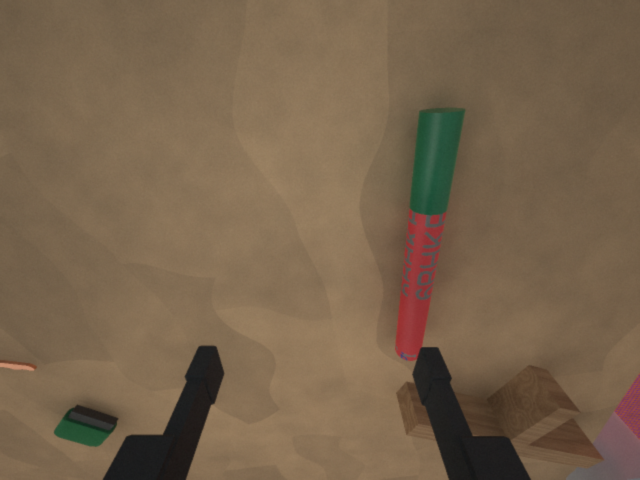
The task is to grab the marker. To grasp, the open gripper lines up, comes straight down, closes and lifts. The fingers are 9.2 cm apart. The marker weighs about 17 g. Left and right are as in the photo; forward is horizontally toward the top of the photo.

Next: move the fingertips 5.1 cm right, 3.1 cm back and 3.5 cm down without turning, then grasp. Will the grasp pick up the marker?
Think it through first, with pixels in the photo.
Open fingertips: [326, 341] and [468, 342]
Their height above the table: 0.6 cm
Way in: clear.
The fingers overlap it by 1.0 cm from their tips.
Width at the pads: 1.5 cm
Once gripped, the pads press on it head-on.
Weight: about 17 g
Center of mass: [420, 260], 6.5 cm horizontally from the middle of where it's gripped
The pads can hold that.
Answer: Yes

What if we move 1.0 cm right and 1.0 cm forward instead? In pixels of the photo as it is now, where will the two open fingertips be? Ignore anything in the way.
[239, 345] and [442, 346]

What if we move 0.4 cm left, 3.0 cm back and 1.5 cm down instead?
[232, 369] and [390, 370]
